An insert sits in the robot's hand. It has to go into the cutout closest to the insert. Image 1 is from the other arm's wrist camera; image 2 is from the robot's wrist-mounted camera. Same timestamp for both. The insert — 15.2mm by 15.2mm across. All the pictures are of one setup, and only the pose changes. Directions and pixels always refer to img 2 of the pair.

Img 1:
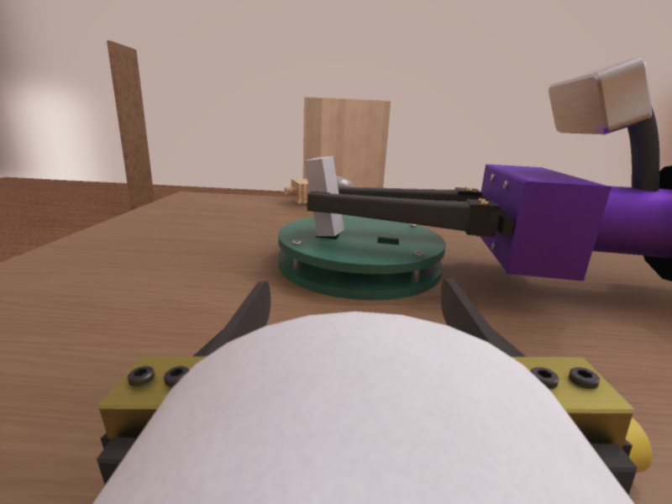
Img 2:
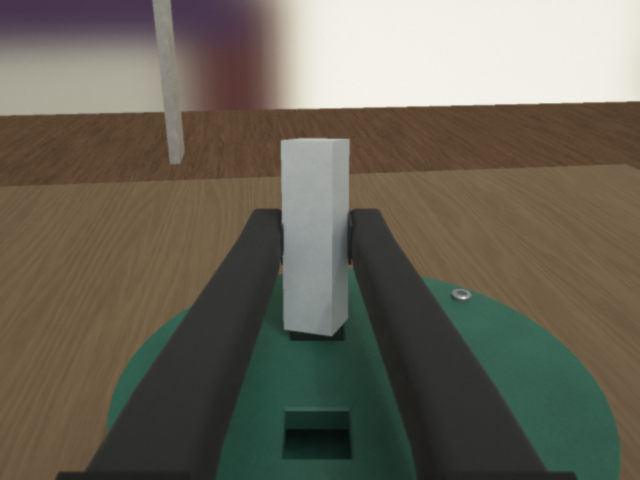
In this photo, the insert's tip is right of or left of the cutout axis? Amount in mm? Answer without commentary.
0.1 mm left
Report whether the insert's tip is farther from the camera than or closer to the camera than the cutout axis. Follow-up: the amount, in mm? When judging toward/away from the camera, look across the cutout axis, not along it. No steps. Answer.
2.4 mm closer
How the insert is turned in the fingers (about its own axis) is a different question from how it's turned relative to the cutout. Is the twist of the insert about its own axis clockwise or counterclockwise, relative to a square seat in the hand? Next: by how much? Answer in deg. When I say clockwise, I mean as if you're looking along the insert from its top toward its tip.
21° clockwise
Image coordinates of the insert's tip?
[316, 323]
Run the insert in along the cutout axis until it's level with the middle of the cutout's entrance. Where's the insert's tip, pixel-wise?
[316, 329]
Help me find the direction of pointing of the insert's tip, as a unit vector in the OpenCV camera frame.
[0.00, 0.98, 0.20]

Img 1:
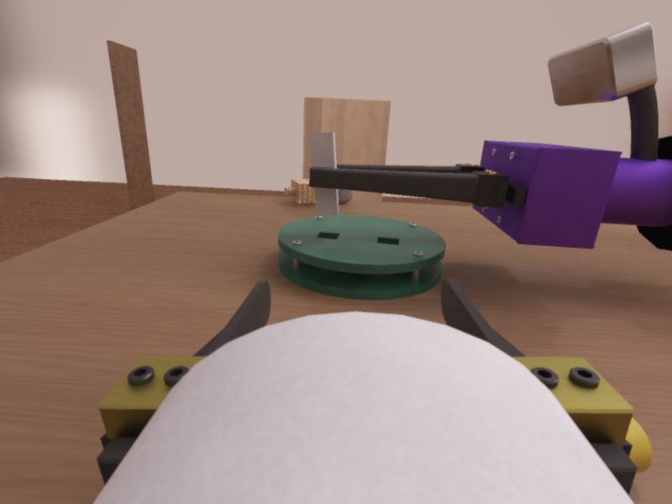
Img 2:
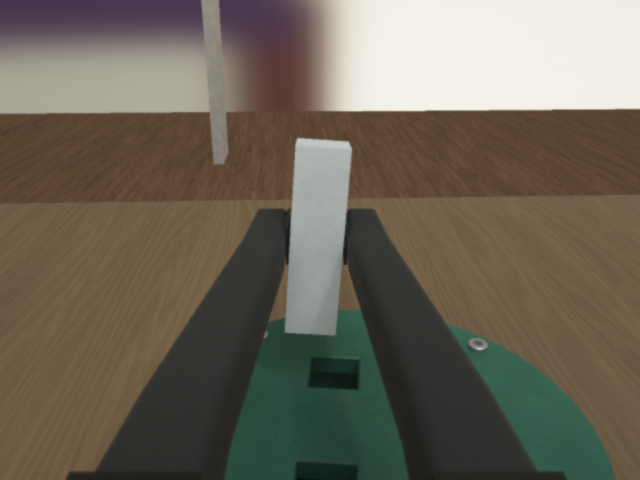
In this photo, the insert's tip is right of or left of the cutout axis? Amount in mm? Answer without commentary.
7.6 mm left
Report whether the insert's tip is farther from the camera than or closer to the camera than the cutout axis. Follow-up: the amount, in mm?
0.3 mm closer
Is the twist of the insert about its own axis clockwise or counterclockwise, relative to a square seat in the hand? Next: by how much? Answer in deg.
0°
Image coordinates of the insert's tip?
[310, 322]
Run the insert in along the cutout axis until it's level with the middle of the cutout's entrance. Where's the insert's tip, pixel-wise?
[310, 371]
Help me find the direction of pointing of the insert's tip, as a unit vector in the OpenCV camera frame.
[-0.07, 0.95, 0.29]
